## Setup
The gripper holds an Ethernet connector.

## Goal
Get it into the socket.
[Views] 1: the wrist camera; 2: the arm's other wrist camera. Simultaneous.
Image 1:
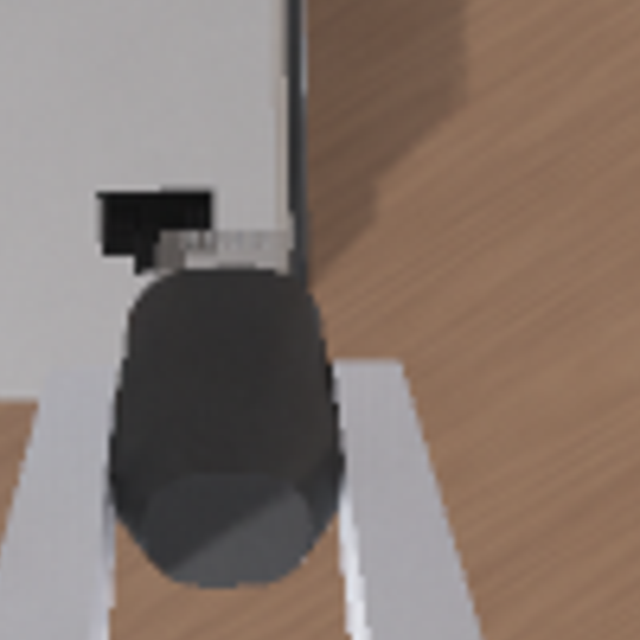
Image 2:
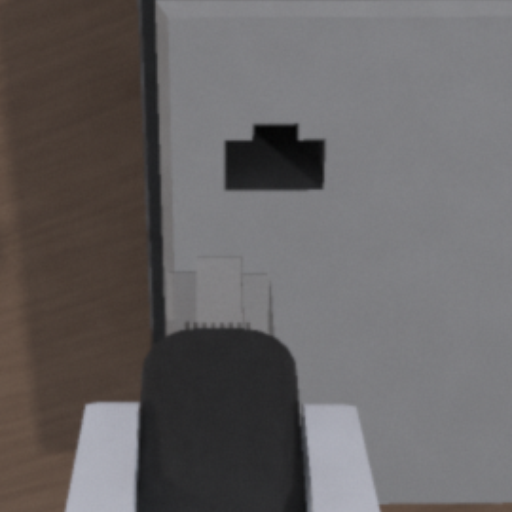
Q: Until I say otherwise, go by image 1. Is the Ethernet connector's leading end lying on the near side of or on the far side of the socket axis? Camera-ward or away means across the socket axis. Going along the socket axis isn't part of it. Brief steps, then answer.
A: Image 1: tip at (224, 262), socket at (157, 222)
Image 2: tip at (218, 295), socket at (274, 165)
Let g be the gap along the axis, d the offset away from image 1's camera, and s the offset to the right in image 1
s ≈ 6.7 mm
In image 1 it looks 3.1 mm out along the axis: 0.36 g + 0.93 d - 0.05 s = 3.1
In image 2 it looks 14.1 mm out along the axis: 0.53 g - 0.84 d - 0.13 s = 14.1
Solving: g = 21.1 mm, d = -4.5 mm
Answer: near side
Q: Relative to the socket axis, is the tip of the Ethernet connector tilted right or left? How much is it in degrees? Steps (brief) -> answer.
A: Tip at (224, 262)
30 mm back along its center line: (225, 425)
If it were straight, that would be at (226, 412)
The difference has a component of 0.6 px right
At about 13.27 px/mm, that's 0.6 / 13.27 = 0.0 mm
Its rear end leans asin(0.0 / 30) = 0° that way
Answer: 0°
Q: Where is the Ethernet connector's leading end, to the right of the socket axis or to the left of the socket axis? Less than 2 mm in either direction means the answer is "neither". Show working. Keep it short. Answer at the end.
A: Tip at (224, 262), socket at (157, 222)
Gap along the axis ≈ 21.3 mm
Pushed straight in, it lands at (223, 185)
Its miss has a component of 64.5 px right
Scale that way ≈ 9.62 px/mm
Offset = 64.5 / 9.62 = 6.7 mm
Answer: right
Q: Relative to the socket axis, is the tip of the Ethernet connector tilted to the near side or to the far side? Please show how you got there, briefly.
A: Tip at (224, 262)
30 mm back along its center line: (225, 425)
If it were straight, that would be at (226, 412)
The difference has a component of 13.0 px to the far side
At about 11.79 px/mm, that's 13.0 / 11.79 = 1.1 mm
Its rear end leans asin(1.1 / 30) = 2° that way, so its tip points to the near side
Answer: near side
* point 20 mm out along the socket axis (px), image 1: (150, 298)
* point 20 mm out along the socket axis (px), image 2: (280, 261)
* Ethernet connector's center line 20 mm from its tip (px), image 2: (219, 404)
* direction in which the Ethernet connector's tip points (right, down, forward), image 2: [-0.02, -0.64, 0.76]
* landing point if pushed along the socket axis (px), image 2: (216, 192)
